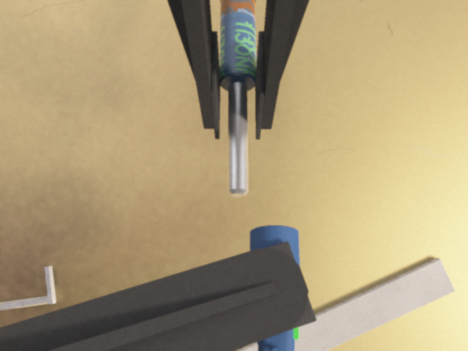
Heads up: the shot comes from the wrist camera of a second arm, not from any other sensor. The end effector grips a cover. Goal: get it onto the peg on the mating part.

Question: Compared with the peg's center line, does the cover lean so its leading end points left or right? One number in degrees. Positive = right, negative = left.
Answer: 1
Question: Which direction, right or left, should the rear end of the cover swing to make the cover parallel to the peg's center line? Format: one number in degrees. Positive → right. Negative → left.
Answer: 1
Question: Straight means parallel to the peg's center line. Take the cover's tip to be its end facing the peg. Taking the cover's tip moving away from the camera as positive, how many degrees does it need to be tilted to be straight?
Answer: -3°
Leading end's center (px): (274, 231)
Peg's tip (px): (237, 195)
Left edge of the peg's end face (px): (231, 195)
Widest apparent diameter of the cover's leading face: 49 px
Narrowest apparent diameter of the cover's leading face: 13 px
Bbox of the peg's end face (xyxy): [231, 193, 244, 197]
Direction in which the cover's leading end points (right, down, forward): [0.02, -0.92, 0.38]
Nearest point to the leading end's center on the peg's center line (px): (237, 231)
